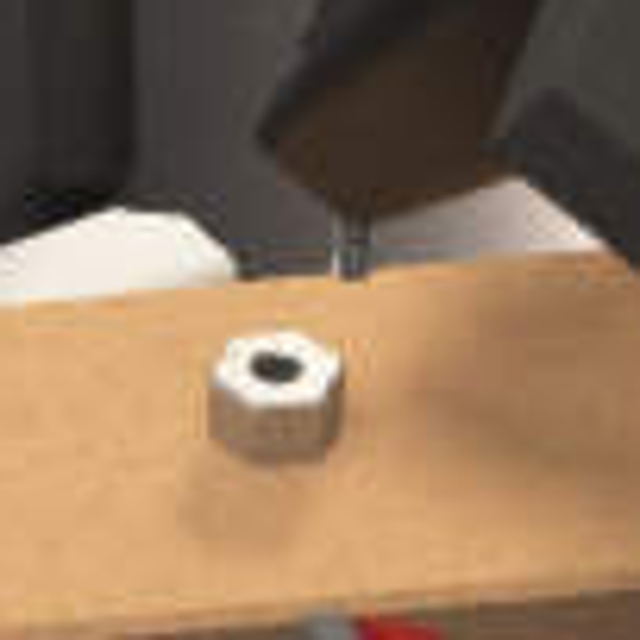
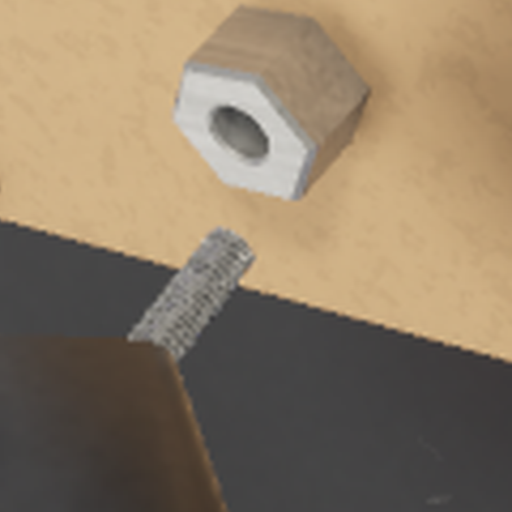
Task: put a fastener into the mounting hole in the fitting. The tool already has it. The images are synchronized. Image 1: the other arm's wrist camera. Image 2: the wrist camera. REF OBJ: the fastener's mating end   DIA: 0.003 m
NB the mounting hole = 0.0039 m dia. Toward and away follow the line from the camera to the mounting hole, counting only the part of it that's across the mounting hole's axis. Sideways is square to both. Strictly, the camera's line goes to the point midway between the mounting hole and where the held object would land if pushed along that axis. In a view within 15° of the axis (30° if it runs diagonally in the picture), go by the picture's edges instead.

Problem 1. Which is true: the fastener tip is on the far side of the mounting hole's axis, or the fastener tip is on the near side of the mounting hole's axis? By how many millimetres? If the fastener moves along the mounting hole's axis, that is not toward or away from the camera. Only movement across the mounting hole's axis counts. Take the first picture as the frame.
far side, 1.4 mm

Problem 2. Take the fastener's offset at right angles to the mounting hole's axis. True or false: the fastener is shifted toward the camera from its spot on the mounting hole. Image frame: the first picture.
False
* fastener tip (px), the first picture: [352, 270]
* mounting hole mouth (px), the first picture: [276, 367]
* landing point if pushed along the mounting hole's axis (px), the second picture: [317, 151]
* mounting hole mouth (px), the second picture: [238, 135]
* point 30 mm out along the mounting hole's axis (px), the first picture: [284, 31]

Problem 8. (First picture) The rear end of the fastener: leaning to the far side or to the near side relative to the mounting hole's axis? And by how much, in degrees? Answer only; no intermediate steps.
near side, 6°

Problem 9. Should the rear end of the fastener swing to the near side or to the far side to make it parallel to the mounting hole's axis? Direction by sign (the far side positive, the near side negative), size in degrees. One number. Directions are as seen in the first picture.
6

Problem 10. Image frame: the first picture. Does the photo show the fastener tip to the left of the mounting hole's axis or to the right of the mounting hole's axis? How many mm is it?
right, 5.4 mm

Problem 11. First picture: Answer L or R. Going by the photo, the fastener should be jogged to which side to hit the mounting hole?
L
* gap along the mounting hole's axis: 8.3 mm
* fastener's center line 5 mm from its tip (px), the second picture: [182, 311]
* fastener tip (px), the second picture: [233, 245]
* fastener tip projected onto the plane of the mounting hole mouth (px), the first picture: [349, 359]
